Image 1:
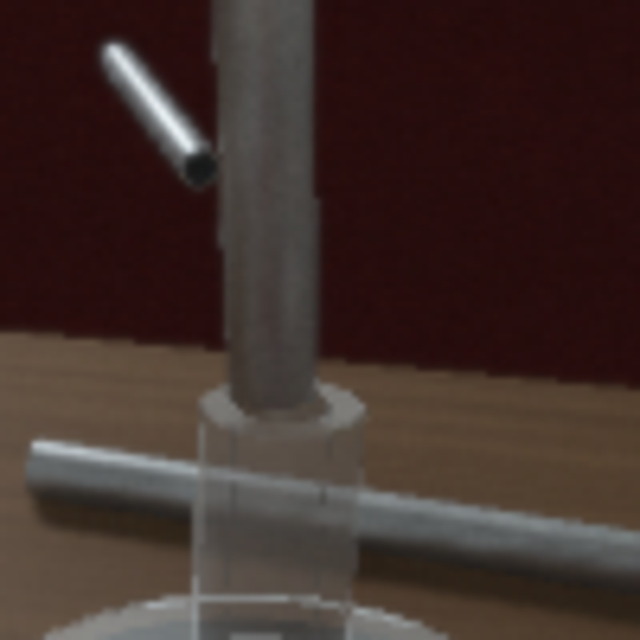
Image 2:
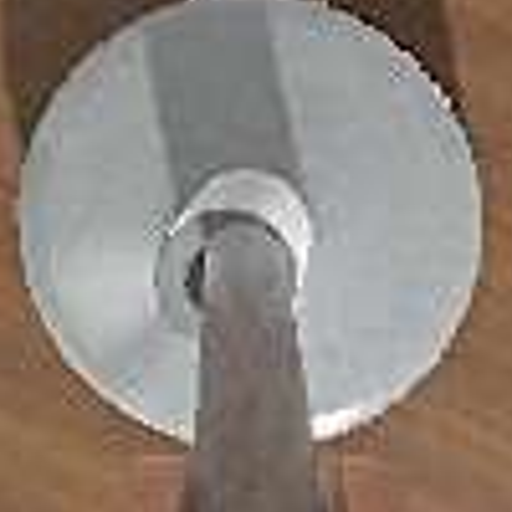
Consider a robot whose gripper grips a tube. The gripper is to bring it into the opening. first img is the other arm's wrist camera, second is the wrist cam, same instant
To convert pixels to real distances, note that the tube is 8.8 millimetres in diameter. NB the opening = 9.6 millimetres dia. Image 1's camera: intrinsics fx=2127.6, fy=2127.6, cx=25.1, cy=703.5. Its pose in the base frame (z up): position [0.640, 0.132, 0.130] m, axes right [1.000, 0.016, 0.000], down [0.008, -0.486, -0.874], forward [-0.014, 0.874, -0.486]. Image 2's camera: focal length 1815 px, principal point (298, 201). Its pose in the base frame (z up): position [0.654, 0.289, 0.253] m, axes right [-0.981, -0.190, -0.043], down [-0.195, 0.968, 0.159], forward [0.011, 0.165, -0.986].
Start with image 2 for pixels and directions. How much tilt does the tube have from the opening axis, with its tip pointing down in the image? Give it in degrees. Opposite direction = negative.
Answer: 0
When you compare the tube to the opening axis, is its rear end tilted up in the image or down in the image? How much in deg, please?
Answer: 0 degrees
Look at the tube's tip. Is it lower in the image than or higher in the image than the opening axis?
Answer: Higher
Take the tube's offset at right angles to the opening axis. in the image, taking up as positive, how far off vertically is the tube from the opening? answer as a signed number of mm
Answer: +3 mm
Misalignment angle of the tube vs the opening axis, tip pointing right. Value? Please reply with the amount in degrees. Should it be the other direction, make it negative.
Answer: -5
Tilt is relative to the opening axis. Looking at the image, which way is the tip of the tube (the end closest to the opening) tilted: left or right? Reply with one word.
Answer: left
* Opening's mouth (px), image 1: (283, 405)
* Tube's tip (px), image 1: (272, 392)
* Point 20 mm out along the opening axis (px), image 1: (296, 207)
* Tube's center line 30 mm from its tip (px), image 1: (265, 85)
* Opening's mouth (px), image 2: (227, 281)
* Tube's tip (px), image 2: (244, 260)
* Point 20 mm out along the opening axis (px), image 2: (211, 320)
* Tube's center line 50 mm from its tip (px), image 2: (250, 370)
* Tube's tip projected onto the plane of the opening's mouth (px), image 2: (245, 256)
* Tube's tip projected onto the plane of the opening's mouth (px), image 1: (271, 416)
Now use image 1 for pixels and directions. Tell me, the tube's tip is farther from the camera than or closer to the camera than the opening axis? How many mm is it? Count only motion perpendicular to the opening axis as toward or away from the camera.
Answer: Closer, 3 mm
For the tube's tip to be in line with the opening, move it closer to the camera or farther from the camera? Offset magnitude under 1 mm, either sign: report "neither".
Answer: Farther
